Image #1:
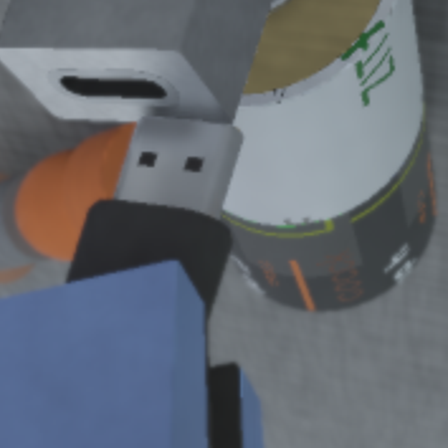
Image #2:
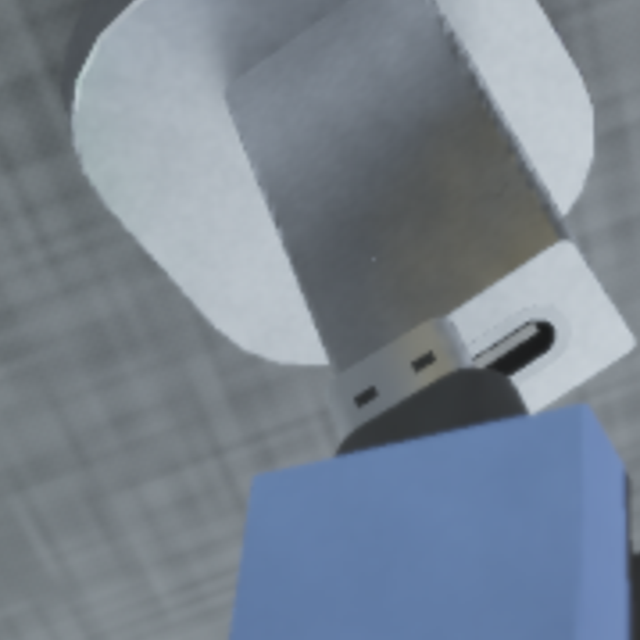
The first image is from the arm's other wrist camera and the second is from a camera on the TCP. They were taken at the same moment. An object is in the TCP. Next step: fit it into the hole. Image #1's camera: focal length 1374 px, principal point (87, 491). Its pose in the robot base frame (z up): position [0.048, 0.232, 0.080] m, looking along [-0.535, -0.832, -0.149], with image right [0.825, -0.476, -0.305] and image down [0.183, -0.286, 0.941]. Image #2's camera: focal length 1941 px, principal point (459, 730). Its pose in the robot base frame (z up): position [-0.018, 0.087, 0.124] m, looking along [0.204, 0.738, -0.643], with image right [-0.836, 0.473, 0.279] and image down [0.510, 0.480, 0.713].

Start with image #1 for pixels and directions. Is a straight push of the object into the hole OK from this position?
Not yet. Swing the object's back end 3° towards the camera, pivoting on its tip. Turn it 4° counterclockwise, as seen from its back end. Move the object 6.1 mm left and 1.2 mm towards the camera. Then guide it straight in.
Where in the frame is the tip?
(191, 125)
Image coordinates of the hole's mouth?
(112, 87)
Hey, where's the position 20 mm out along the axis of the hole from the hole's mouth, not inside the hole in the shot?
(22, 353)
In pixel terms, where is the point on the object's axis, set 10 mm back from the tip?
(149, 258)
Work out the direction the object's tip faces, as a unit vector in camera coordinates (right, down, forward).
[0.30, -0.95, 0.10]
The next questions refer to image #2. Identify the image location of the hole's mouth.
(490, 367)
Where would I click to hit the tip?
(390, 361)
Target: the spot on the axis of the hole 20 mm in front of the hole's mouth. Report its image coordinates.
(605, 602)
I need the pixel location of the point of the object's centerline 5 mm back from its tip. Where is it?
(413, 412)
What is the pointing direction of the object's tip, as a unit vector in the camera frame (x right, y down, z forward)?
[-0.27, -0.68, 0.68]
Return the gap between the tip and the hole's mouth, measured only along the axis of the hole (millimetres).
0.3 mm
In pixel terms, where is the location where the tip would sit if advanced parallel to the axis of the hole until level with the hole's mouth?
(389, 358)
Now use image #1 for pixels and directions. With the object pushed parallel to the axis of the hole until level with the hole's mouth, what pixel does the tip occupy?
(192, 122)
